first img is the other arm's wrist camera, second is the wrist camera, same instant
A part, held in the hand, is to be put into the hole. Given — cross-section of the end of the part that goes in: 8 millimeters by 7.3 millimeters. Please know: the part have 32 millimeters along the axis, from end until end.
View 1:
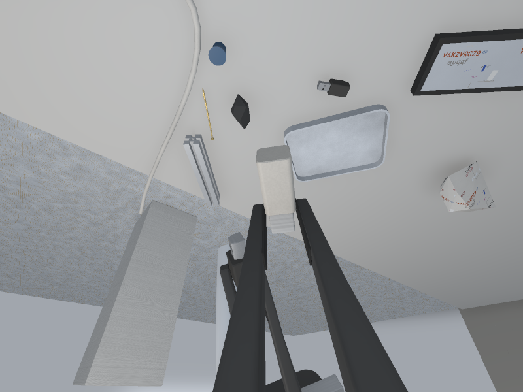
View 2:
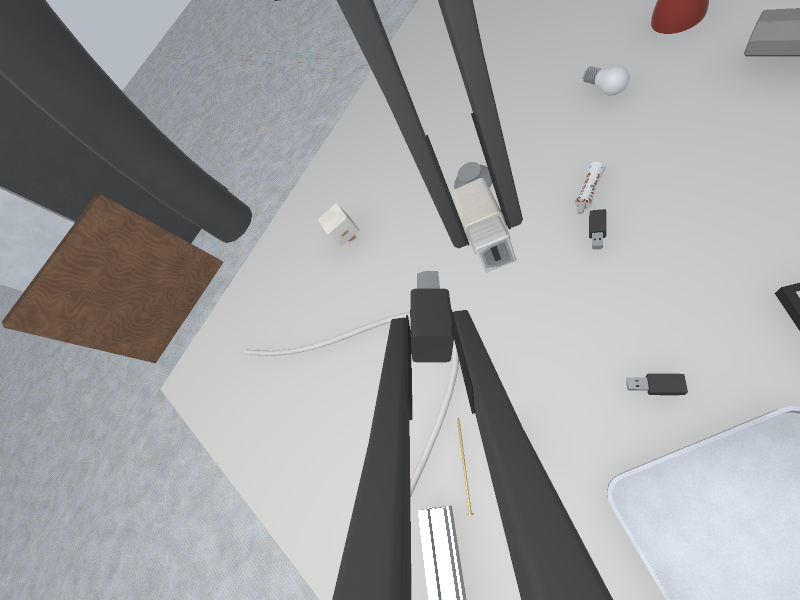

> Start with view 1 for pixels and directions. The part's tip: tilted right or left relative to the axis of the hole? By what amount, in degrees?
right, 4°
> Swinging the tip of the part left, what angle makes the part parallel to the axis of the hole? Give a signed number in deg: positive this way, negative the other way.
+4
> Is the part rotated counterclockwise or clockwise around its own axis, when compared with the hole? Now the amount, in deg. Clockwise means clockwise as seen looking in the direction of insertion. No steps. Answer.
clockwise, 25°
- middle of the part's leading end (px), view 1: (235, 237)
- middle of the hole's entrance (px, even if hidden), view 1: (282, 225)
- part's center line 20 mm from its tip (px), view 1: (241, 264)
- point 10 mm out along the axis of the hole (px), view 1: (284, 238)
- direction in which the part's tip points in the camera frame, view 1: [-0.09, -0.85, -0.51]
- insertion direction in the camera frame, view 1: [-0.15, -0.83, -0.54]
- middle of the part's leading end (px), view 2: (427, 279)
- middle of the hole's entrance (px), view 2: (496, 255)
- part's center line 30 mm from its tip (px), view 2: (432, 343)
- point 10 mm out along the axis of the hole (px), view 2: (504, 273)
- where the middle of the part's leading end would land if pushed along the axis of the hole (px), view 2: (426, 275)
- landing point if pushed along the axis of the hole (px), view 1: (235, 234)
